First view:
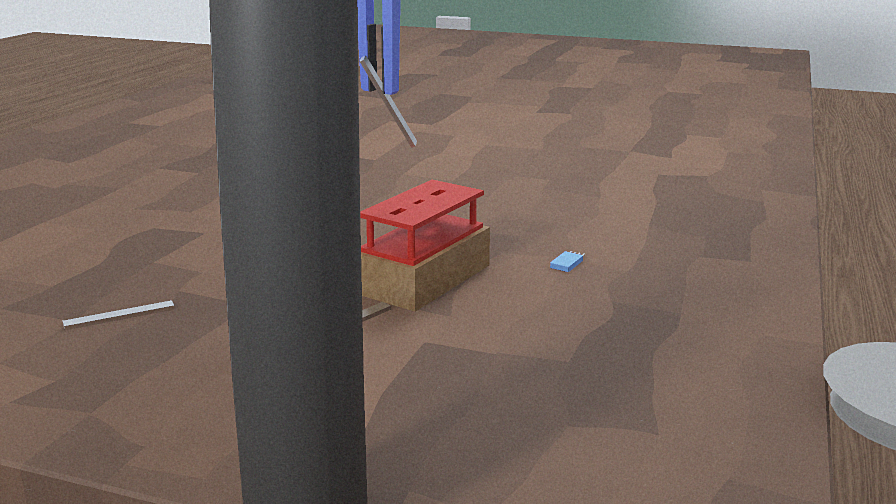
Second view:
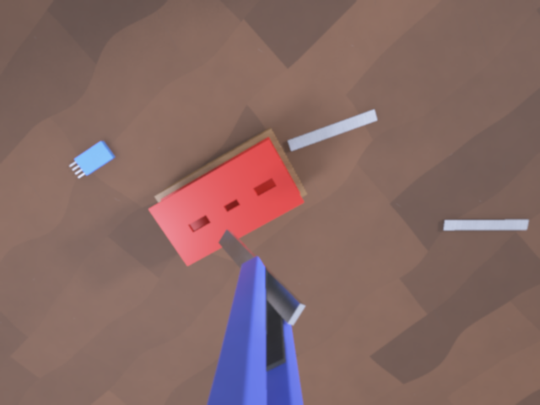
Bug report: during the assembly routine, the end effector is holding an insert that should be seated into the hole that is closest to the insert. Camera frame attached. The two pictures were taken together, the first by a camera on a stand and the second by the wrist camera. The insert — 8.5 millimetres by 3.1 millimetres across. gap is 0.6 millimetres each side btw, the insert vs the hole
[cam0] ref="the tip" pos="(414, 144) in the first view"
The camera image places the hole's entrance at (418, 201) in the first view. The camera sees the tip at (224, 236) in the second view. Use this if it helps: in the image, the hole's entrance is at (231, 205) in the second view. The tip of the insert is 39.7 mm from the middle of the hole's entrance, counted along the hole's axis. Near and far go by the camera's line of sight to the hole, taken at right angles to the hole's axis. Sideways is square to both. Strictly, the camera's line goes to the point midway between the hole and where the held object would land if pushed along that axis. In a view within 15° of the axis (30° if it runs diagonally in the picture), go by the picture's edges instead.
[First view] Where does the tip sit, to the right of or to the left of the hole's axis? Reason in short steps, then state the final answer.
Tip at (414, 144), hole at (418, 201)
Gap along the axis ≈ 39.7 mm
Pushed straight in, it lands at (414, 199)
Its miss has a component of 3.9 px to the left
Scale that way ≈ 1.43 px/mm
Offset = 3.9 / 1.43 = 2.7 mm
Answer: Left
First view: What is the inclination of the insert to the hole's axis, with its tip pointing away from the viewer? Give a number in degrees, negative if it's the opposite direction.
+7
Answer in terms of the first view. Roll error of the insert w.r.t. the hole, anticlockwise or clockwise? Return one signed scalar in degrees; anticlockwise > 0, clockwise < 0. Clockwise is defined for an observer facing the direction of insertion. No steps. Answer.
+25
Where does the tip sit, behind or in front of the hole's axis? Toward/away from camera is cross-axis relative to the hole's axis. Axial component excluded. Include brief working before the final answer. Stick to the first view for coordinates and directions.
The first view: tip at (414, 144), hole at (418, 201)
The second view: tip at (224, 236), hole at (231, 205)
Let g be the gap along the axis, d the offset away from the first view's camera, and s the offset to the right in the first view
s ≈ -2.8 mm
In the first view it looks 39.4 mm out along the axis: 0.95 g + 0.33 d = 39.4
In the second view it looks 16.6 mm out along the axis: 0.28 g + 0.96 d - 0.05 s = 16.6
Solving: g = 39.5 mm, d = 5.6 mm
Answer: Behind
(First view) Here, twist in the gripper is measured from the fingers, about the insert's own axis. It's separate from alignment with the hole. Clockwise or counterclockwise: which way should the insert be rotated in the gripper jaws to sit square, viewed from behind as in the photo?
Clockwise
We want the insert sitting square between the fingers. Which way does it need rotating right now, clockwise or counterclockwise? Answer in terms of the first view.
It needs rotating clockwise, by 29°.
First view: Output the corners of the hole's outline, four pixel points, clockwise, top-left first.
(412, 203), (420, 199), (425, 200), (417, 204)
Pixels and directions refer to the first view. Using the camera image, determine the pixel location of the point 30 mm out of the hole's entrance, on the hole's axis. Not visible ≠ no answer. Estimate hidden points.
(418, 160)
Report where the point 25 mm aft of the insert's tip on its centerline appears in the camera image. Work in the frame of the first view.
(396, 114)
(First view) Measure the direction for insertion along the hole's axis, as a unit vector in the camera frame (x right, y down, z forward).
[-0.01, 0.93, 0.38]
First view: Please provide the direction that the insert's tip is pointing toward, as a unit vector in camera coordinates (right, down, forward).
[0.47, 0.76, 0.44]
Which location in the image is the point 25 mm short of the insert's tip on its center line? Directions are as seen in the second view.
(244, 258)
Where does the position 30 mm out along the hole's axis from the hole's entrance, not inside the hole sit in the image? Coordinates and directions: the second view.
(226, 219)
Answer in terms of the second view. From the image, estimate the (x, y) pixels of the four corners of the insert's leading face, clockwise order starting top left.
(226, 228), (231, 231), (222, 244), (218, 242)
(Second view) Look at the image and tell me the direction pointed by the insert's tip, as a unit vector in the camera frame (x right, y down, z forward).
[-0.49, -0.33, 0.81]
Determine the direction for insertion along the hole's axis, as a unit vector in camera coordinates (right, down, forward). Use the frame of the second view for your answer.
[-0.01, -0.25, 0.97]
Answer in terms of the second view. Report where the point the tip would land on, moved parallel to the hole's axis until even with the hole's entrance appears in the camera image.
(232, 215)
